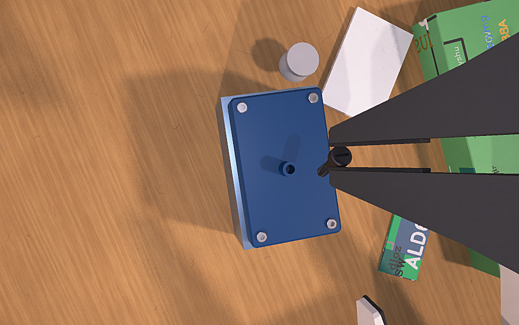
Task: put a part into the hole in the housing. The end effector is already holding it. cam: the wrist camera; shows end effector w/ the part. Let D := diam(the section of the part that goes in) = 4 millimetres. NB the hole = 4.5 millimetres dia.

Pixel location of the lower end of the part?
(321, 172)
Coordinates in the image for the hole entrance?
(290, 169)
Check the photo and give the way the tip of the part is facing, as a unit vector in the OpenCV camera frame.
[-0.22, 0.32, 0.92]
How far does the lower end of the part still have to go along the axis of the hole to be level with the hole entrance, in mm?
Unclear from nearly end-on: about 30 to 51 mm. A look from the side would settle it.
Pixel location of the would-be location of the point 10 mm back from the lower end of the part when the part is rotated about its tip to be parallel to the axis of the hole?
(330, 173)
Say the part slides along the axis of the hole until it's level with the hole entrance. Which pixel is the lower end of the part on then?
(294, 169)
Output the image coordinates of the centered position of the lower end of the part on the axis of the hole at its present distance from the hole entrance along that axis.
(316, 171)
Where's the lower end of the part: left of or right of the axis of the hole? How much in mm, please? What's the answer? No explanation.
2.0 mm right
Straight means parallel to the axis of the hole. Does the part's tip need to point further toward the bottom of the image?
No
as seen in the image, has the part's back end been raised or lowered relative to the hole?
it's been raised.
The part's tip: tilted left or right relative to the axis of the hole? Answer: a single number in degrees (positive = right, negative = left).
-4
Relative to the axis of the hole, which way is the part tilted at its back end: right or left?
Right
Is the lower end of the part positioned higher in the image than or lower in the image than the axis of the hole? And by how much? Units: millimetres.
0.2 mm lower
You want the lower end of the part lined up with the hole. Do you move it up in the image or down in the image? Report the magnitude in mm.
0.2 mm up
